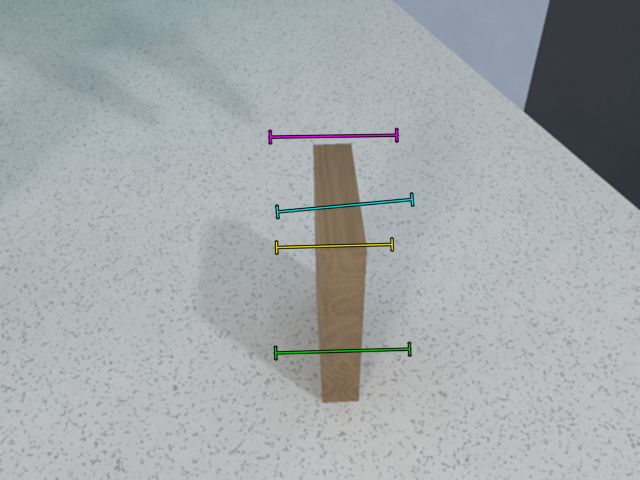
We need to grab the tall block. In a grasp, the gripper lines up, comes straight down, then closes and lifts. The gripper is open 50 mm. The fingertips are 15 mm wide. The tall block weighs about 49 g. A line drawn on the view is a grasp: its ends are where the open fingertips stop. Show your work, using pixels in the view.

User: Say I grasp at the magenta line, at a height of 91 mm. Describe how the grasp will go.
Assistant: Open fingertips: (270, 137) and (396, 135)
Way in: clear.
Between the pads: nothing. They close 3 mm short of it.
Answer: The fingers miss it, and close on air.
